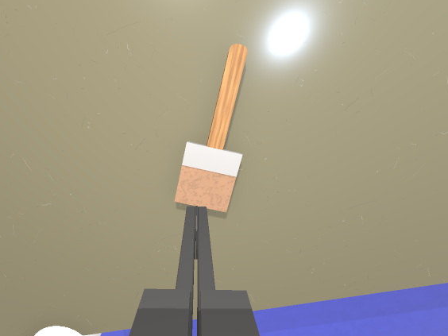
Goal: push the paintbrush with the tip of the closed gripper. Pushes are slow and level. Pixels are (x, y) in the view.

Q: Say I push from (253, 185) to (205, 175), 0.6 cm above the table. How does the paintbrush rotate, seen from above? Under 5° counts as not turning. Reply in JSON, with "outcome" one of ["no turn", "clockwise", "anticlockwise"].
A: {"outcome": "clockwise"}
